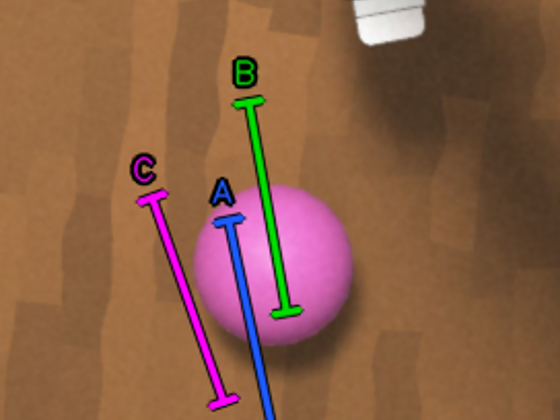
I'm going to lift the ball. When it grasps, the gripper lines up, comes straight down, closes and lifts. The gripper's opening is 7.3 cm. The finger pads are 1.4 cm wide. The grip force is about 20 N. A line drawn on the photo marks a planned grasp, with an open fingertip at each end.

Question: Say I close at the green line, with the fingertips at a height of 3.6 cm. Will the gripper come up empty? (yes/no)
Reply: yes
